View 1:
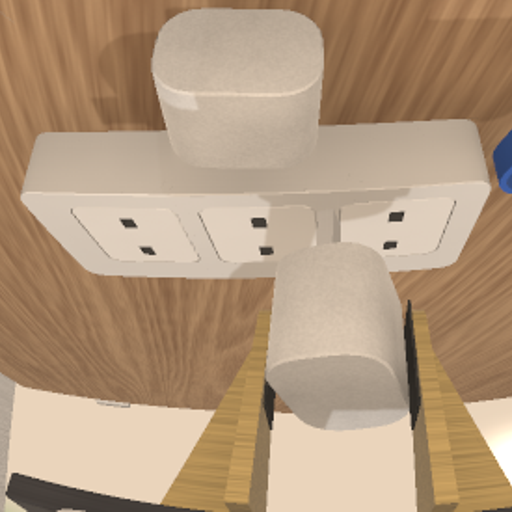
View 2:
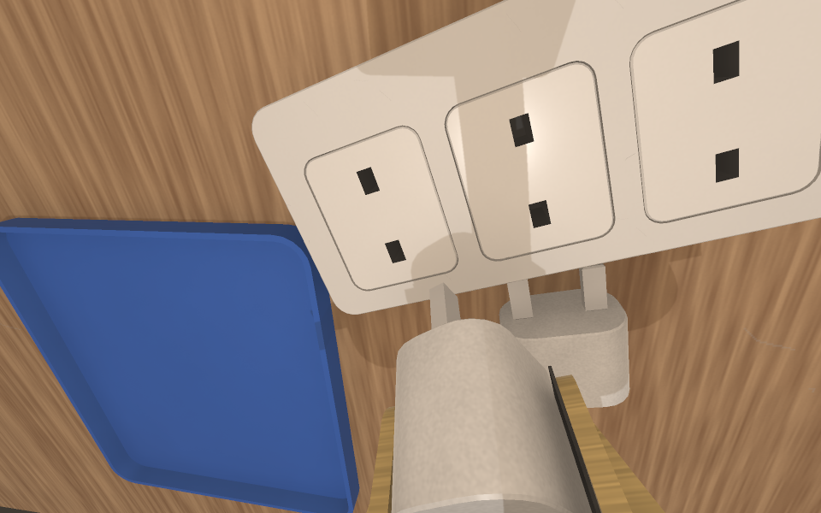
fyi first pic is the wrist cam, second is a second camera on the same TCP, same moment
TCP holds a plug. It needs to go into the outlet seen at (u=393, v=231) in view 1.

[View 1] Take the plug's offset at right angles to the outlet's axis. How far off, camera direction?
28.8 mm too close to the camera.
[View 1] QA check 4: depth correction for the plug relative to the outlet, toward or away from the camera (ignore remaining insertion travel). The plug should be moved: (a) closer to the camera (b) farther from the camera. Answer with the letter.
b
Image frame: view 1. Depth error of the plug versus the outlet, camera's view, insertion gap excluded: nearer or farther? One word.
nearer
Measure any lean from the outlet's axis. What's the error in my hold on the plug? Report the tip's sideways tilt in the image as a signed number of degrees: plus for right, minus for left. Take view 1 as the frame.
1.8°
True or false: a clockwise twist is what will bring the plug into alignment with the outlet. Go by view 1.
True
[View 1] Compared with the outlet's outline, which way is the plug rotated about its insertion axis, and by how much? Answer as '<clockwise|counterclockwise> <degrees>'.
counterclockwise 16.3
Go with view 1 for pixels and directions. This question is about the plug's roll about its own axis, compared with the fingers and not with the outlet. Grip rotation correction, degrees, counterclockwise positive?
-16.3°
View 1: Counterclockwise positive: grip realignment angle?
-16.3°
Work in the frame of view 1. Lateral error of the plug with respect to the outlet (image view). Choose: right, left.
Left
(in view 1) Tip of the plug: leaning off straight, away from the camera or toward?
Away
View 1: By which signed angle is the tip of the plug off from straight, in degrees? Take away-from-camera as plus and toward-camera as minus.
+19.0°
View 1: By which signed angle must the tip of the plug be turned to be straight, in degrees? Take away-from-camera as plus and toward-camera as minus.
-19.0°
